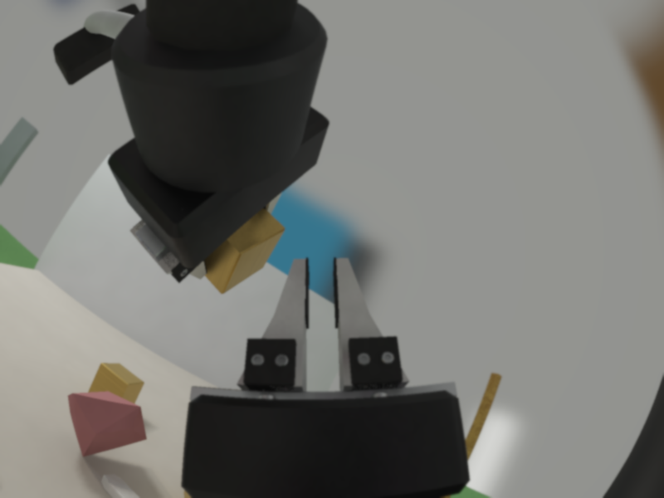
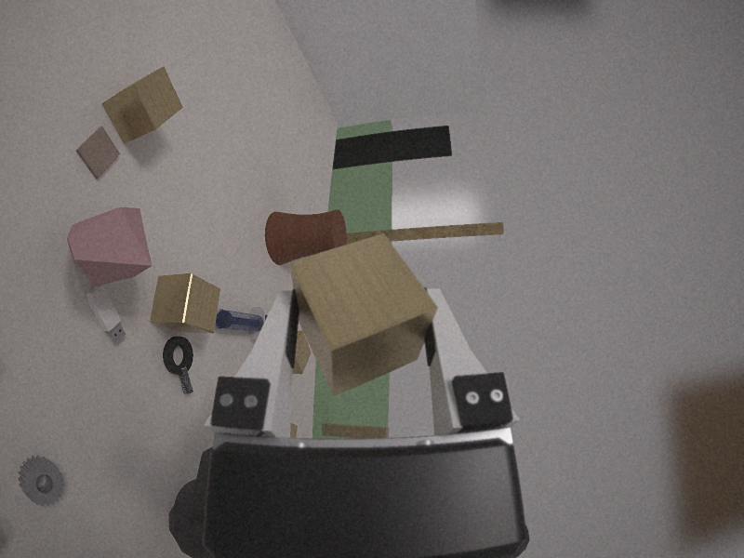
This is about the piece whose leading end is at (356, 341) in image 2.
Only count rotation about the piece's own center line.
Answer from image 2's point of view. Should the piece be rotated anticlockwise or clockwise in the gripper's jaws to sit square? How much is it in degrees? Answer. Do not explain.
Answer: clockwise, 25 degrees
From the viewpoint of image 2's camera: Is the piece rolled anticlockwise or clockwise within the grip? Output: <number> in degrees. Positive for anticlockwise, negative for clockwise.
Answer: 25
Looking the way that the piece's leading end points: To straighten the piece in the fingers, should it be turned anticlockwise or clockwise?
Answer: clockwise
